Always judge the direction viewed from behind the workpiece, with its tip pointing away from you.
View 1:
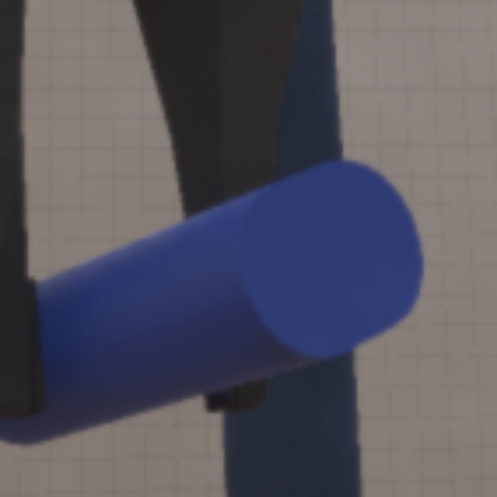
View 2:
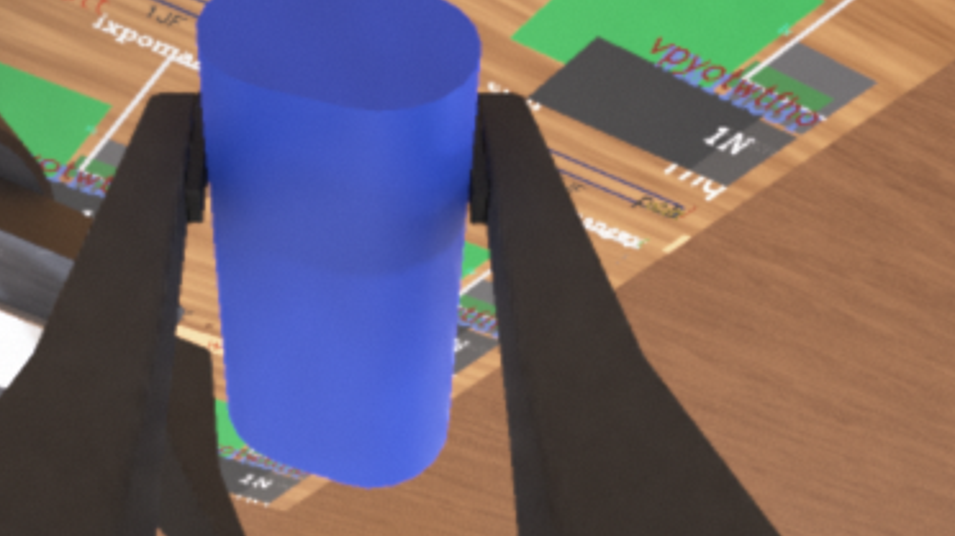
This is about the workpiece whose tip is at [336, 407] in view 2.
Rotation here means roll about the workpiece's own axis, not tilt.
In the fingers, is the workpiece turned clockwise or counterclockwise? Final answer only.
clockwise
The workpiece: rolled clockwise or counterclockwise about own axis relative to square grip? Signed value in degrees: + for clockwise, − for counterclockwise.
20.0
